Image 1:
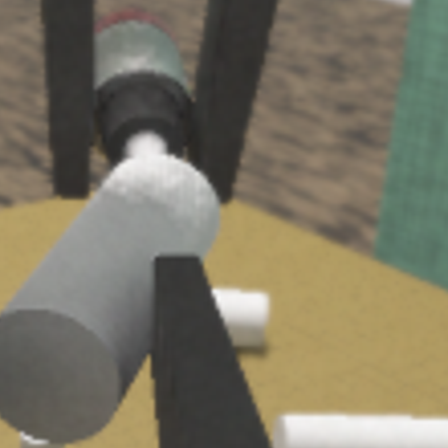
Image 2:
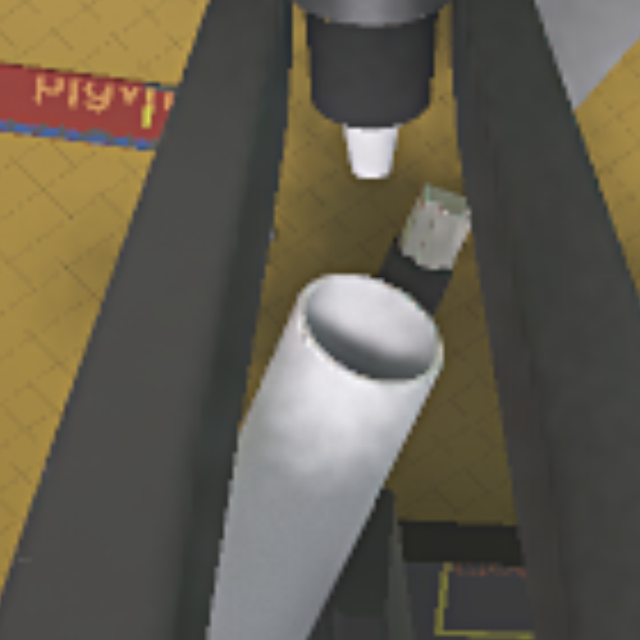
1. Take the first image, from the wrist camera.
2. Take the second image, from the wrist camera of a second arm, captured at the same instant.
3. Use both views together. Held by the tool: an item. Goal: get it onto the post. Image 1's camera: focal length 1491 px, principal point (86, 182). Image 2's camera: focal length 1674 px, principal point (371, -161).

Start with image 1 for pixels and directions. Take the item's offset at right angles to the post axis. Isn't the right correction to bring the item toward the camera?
No

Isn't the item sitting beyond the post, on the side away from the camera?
No

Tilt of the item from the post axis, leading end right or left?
right

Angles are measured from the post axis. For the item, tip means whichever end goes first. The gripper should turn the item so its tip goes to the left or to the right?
So the tip goes to the left.

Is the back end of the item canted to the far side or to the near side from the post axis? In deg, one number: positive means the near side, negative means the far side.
4
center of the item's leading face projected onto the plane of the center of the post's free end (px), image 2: (371, 182)
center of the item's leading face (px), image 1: (160, 211)
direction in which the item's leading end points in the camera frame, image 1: [0.31, -0.38, 0.87]
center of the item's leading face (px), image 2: (371, 328)
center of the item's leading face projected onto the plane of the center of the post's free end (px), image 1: (151, 157)
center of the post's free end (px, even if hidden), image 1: (149, 174)
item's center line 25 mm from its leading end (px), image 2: (306, 468)
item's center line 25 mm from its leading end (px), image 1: (113, 279)
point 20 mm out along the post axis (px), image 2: (371, 298)
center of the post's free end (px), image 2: (371, 166)

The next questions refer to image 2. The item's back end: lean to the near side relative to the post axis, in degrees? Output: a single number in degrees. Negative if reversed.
-1

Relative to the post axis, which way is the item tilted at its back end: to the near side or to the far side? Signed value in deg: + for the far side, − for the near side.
1

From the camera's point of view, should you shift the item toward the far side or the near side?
The far side

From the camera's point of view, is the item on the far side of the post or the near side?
The near side
